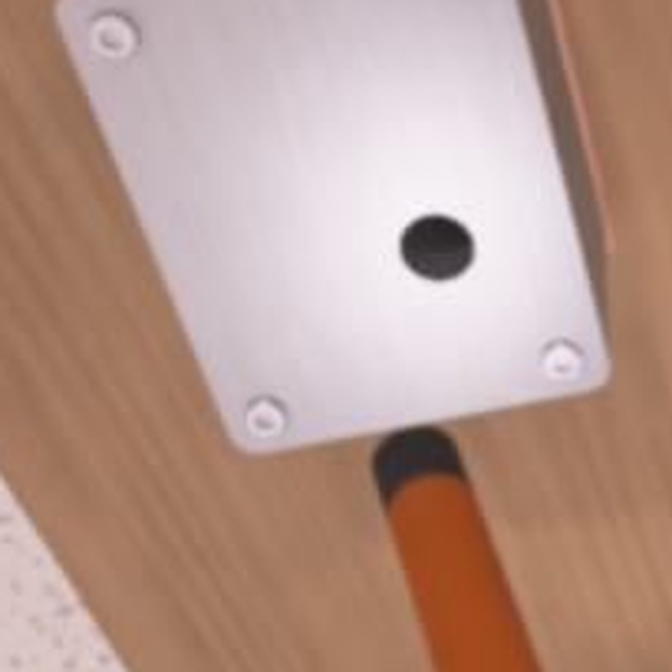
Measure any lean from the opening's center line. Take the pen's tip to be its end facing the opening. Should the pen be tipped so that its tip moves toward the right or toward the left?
Its tip should move toward the right.
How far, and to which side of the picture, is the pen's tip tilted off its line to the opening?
16° to the left
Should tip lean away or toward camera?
away
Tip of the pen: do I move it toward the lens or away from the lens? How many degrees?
Away from the lens, 2°
